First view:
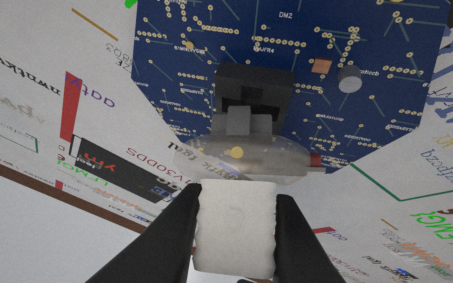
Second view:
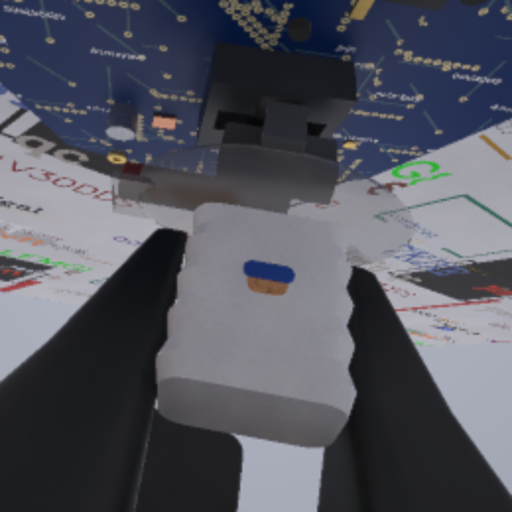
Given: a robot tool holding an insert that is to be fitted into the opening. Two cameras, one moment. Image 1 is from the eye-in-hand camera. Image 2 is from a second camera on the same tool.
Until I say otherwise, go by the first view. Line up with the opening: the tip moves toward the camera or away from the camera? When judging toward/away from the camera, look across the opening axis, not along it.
Toward

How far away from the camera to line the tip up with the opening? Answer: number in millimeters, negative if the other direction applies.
-1.3

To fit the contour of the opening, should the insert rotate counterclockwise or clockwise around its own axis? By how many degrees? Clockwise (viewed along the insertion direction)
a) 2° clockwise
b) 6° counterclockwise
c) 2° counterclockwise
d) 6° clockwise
d

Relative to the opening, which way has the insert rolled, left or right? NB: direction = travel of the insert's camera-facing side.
Left

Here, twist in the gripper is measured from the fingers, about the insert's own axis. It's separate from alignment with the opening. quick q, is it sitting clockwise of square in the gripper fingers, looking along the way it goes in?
no

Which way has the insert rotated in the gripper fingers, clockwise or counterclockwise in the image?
Counterclockwise

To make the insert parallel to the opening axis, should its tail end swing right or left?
Left

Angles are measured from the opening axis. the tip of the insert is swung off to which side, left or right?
left

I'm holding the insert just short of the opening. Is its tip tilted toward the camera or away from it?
Toward the camera.

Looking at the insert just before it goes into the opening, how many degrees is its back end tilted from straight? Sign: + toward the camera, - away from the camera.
-19°

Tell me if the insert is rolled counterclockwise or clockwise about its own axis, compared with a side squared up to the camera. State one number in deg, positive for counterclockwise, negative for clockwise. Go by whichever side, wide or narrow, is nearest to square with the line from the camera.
7
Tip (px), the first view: [242, 118]
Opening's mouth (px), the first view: [249, 109]
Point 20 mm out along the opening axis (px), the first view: [240, 144]
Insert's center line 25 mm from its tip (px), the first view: [239, 174]
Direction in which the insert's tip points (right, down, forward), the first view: [0.07, -0.94, 0.32]
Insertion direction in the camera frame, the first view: [0.25, -0.76, 0.60]
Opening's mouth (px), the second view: [269, 126]
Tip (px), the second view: [279, 143]
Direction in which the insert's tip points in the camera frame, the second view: [0.14, -0.65, 0.74]
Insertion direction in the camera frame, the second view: [0.04, -0.89, 0.46]
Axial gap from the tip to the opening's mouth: 4.8 mm
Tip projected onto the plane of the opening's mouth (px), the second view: [279, 125]
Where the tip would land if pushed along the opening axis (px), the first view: [244, 110]
